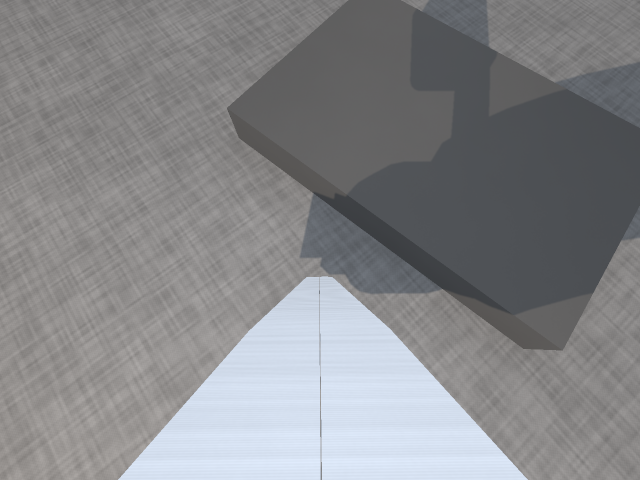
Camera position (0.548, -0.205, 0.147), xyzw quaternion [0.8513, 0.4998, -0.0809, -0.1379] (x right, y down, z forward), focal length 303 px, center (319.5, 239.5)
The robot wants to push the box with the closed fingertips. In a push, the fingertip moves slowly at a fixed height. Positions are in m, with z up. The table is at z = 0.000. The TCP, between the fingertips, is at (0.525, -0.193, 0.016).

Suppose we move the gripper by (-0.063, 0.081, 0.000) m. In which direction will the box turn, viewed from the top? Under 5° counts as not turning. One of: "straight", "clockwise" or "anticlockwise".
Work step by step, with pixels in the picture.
The push goes from (319, 280) to (394, 105).
In the picture, it goes mostly up.
The center of mass is at (435, 141). Projected to the push's height, it's at (438, 136).
The push's line passes left of the center of mass.
Pushing up, left of the center of mass, turns it clockwise.
Answer: clockwise

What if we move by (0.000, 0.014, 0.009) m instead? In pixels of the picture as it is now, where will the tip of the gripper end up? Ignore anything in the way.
(348, 260)

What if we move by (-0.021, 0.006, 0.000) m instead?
(309, 233)

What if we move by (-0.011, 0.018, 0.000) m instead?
(341, 240)

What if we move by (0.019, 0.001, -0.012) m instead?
(340, 320)
